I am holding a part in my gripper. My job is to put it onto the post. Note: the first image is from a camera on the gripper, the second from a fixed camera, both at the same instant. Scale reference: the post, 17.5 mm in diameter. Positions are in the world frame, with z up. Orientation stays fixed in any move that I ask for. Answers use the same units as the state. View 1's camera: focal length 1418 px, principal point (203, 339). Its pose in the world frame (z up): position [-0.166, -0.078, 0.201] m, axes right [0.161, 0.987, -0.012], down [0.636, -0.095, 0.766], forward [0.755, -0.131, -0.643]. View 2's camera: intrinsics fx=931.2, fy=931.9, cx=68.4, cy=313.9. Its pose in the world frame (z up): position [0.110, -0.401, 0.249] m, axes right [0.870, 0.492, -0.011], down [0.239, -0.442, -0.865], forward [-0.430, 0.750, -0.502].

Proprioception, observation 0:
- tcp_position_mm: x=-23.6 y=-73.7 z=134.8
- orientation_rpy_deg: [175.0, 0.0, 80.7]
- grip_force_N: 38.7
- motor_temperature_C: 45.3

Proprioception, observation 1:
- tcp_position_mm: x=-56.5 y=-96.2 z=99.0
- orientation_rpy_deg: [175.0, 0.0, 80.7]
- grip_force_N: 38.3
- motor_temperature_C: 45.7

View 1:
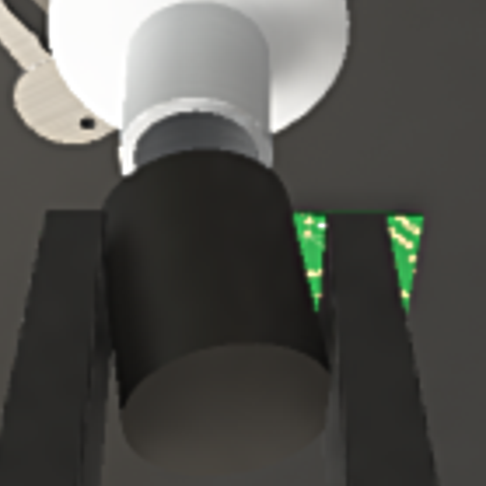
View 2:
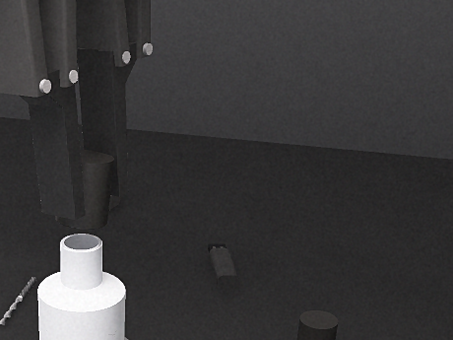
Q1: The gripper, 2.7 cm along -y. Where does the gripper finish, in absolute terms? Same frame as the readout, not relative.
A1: x=-56.5 y=-123.2 z=99.0
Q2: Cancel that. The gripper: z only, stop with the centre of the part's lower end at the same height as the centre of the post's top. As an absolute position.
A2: x=-56.5 y=-96.2 z=89.4
